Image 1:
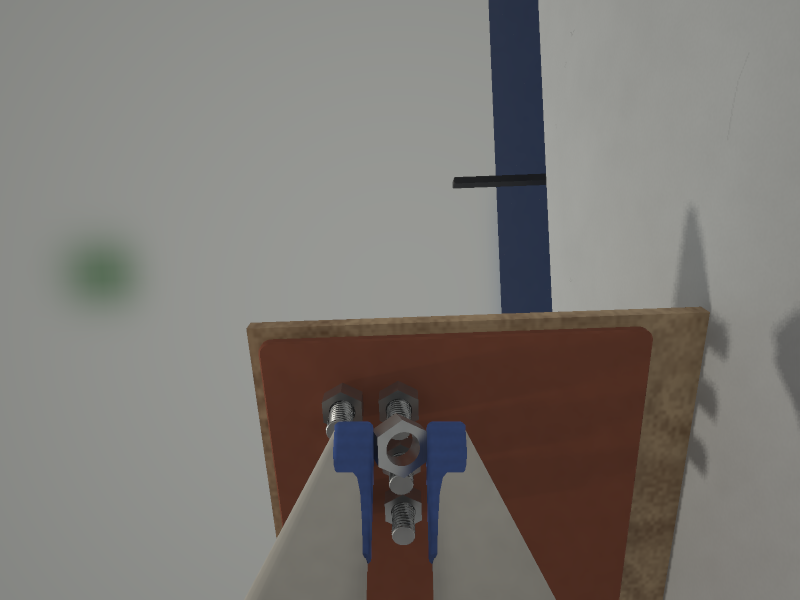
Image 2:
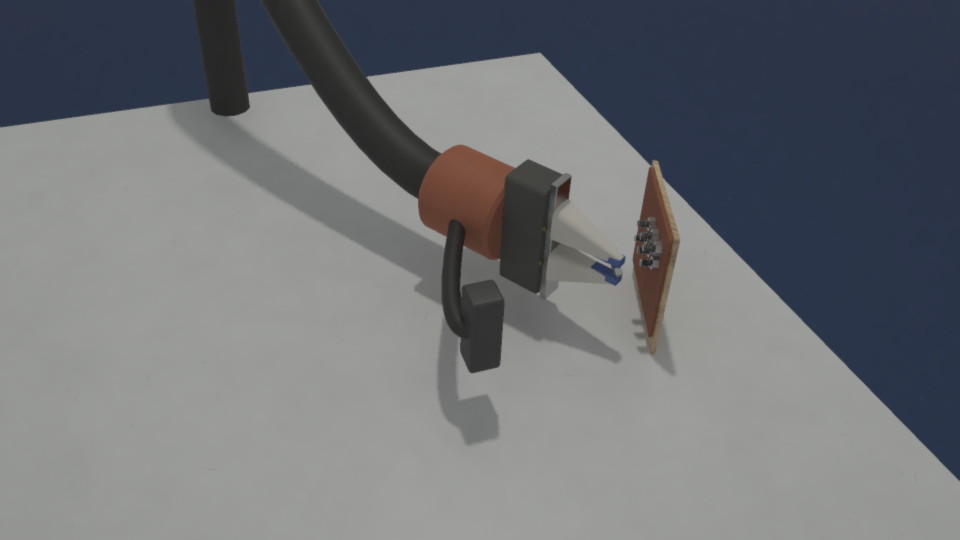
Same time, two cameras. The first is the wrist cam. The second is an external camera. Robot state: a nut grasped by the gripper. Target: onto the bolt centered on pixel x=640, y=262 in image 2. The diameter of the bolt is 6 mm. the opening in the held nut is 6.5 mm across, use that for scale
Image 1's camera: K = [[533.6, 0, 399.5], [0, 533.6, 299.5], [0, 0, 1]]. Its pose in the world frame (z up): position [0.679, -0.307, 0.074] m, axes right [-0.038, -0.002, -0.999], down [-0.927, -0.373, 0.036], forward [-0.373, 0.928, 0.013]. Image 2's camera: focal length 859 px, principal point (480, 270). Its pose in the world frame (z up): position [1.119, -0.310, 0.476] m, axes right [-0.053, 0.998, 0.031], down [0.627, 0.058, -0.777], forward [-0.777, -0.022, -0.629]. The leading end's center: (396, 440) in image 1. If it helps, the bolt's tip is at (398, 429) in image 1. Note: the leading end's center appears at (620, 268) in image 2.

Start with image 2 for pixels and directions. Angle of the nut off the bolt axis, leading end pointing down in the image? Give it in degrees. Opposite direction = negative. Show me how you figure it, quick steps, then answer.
Leading end at (620, 268)
10 mm back along its center line: (607, 273)
If it were straight, that would be at (606, 268)
The difference has a component of 4.8 px down in the image
At about 1.34 px/mm, that's 4.8 / 1.34 = 3.6 mm
Its back end leans asin(3.6 / 10) = 21° that way, so its leading end points up in the image
Final answer: -21

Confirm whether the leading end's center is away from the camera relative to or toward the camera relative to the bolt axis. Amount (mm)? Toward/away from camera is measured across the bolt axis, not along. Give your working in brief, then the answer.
Image 2: leading end at (620, 268), bolt at (640, 262)
Image 1: leading end at (396, 440), bolt at (398, 429)
Let g be the gap along the axis, d the offset away from image 2's camera, and s the offset downward in image 2
s ≈ 5.0 mm
In image 2 it looks 14.6 mm out along the axis: 0.98 g + 0.2 d = 14.6
In image 1 it looks -0.4 mm across the axis (right is positive): 0.65 d + 0.76 s = -0.4
Solving: g = 16.2 mm, d = -6.5 mm
Final answer: toward, 6.5 mm
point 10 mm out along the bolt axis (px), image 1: (398, 456)
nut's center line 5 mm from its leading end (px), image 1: (403, 449)
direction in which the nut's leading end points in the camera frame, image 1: [-0.25, -0.07, 0.97]
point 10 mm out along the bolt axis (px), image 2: (626, 262)
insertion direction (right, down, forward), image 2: [1.00, 0.03, 0.01]
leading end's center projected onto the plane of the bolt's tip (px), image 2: (641, 269)
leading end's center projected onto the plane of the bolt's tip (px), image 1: (396, 398)

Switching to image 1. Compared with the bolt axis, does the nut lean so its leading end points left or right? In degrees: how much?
left, 15 degrees

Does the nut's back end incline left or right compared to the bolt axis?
right
